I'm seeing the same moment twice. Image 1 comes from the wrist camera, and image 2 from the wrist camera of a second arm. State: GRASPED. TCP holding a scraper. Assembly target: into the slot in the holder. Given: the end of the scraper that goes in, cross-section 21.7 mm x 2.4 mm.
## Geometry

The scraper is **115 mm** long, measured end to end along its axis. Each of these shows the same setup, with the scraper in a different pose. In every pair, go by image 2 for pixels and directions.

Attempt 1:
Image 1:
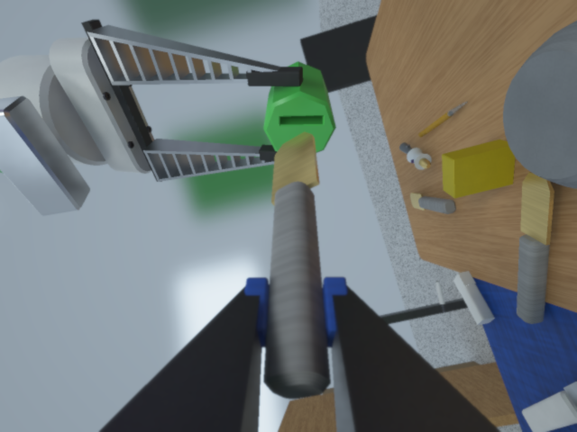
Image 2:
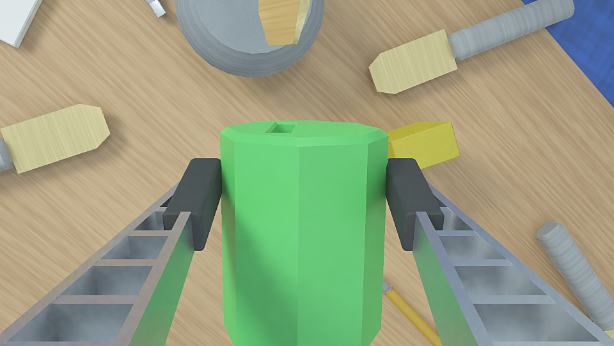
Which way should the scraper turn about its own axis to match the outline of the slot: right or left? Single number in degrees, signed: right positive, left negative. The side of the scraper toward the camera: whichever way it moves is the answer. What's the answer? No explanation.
-31
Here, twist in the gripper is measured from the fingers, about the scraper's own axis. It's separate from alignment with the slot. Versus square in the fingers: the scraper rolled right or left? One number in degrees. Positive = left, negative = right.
-31
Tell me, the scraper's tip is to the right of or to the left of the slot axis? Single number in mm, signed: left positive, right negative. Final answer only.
0.3
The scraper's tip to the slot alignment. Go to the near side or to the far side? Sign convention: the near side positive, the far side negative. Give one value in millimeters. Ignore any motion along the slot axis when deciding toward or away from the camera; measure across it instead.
-4.4

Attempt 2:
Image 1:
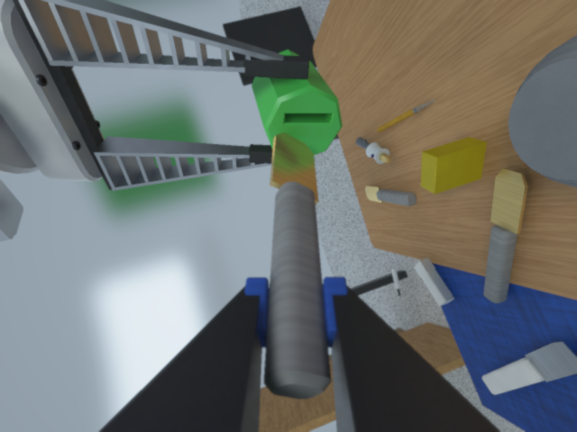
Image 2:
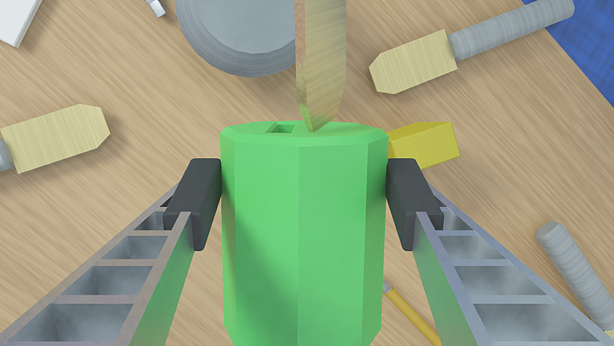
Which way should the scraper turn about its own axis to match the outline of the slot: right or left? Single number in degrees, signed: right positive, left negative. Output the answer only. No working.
24
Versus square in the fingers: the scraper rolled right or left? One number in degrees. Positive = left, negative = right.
31
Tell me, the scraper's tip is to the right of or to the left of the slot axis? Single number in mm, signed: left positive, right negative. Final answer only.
-9.8
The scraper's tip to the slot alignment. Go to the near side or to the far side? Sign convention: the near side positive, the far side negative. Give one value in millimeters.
-7.2
